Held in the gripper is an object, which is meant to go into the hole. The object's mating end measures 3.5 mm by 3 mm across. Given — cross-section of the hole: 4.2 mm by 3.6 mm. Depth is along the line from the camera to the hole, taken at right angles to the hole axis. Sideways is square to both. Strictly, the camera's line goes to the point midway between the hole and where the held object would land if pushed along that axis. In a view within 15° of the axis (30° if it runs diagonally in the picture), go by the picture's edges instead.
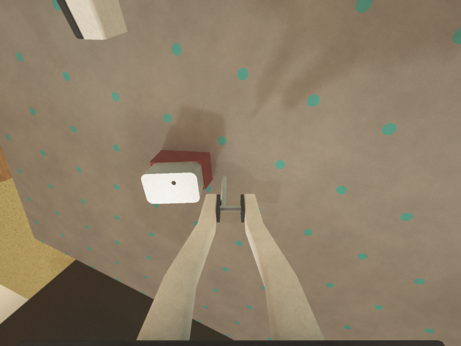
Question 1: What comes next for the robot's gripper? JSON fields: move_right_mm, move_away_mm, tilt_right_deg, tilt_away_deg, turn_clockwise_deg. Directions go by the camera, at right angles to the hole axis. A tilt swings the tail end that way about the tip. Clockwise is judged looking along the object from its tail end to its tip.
{"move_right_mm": -35.1, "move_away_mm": 23.7, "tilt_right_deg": -4, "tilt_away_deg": -9, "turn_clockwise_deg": -3}

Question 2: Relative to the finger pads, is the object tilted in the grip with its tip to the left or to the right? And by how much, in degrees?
0°

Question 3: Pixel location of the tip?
(224, 177)

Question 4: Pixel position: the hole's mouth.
(173, 182)

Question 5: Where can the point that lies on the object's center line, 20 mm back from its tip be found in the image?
(223, 195)

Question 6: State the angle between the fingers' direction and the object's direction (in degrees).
0

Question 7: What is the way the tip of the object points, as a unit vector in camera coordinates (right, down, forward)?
[0.00, -0.59, 0.81]

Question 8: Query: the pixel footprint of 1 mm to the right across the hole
1.3

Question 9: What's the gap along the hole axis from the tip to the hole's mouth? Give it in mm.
6.7 mm

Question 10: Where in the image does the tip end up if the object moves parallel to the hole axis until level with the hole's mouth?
(224, 173)

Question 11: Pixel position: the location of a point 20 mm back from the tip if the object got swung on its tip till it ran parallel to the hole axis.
(222, 191)
